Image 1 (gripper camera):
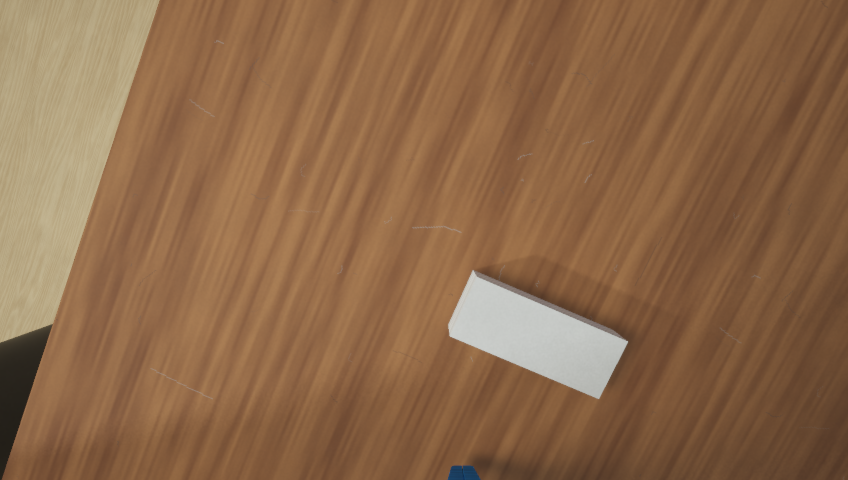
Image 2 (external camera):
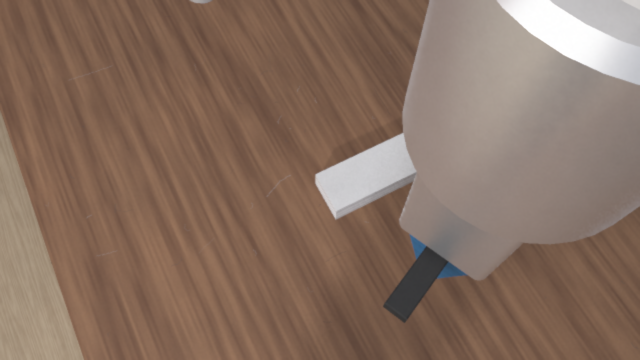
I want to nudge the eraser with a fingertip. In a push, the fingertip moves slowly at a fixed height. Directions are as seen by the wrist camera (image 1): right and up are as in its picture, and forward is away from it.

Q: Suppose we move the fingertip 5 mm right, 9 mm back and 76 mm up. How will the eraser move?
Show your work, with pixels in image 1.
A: The push goes from (462, 470) to (478, 258).
In image 1, it goes mostly up.
The center of mass is at (534, 332).
The push's line passes left of the center of mass.
Pushing up, left of the center of mass, turns it clockwise.
Answer: It slides, and turns clockwise by about 40° (seen from above).
